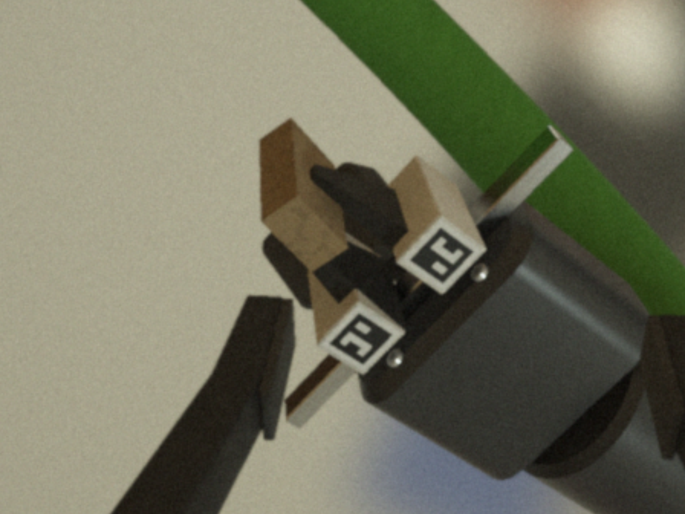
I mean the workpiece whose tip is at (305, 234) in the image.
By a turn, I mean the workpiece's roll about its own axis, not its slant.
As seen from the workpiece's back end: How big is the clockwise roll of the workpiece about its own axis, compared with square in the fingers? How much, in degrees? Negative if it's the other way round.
-12
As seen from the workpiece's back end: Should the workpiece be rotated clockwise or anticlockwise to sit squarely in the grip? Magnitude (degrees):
12 degrees clockwise
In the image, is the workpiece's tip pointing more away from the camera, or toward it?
toward
